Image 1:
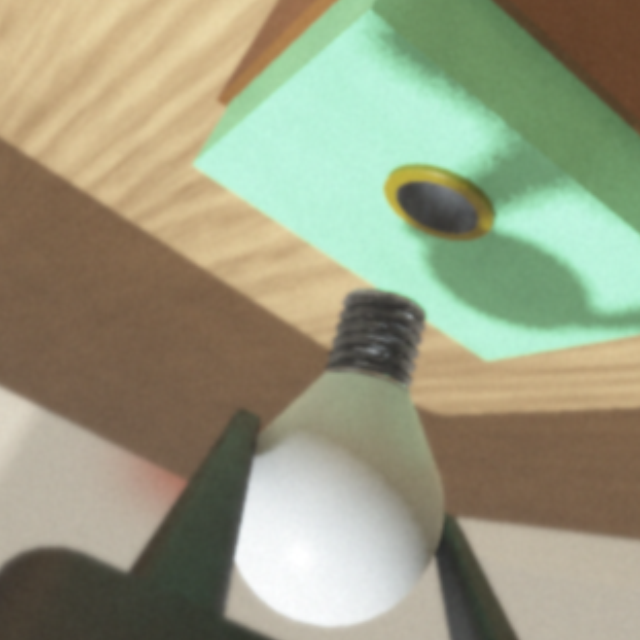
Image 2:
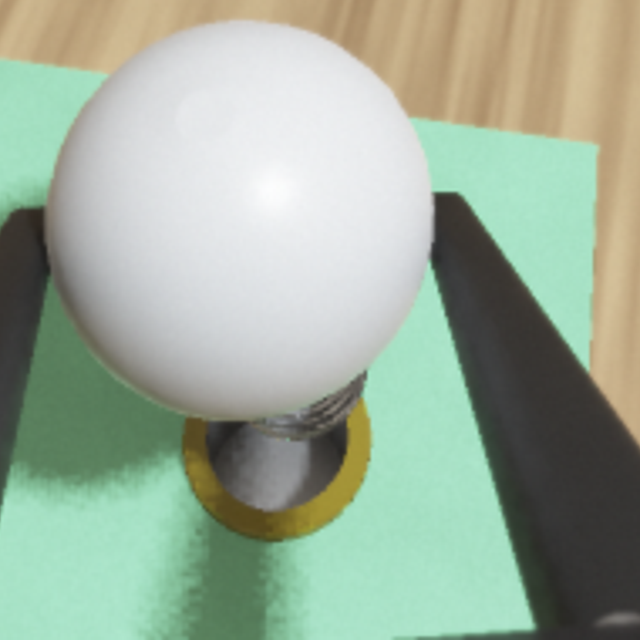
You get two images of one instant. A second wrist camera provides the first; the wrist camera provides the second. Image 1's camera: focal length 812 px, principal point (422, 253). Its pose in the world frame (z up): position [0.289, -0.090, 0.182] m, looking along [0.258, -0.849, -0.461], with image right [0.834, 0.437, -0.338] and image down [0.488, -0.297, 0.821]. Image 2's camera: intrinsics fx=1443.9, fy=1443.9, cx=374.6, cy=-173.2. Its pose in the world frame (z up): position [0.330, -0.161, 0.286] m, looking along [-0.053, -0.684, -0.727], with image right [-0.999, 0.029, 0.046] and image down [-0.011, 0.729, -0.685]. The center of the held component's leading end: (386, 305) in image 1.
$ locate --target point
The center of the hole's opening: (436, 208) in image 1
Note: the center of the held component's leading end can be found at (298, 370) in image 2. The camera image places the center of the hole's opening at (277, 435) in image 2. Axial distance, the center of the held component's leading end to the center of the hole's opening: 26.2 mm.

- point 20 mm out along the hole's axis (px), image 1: (403, 287)
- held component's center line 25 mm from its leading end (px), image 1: (355, 430)
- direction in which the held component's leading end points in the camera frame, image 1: [0.20, -0.88, 0.43]
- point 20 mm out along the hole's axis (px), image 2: (276, 372)
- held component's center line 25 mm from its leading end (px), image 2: (264, 275)
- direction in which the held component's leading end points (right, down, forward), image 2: [0.10, 0.67, 0.74]
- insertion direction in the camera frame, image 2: [-0.05, 0.68, 0.73]
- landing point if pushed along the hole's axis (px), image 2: (297, 453)
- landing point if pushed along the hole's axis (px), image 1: (431, 198)
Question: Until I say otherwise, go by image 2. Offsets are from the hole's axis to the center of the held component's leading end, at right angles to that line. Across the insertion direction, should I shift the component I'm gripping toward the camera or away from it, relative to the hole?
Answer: I should shift it away from the camera.
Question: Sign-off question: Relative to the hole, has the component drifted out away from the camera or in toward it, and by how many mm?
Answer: In toward the camera, 2.3 mm
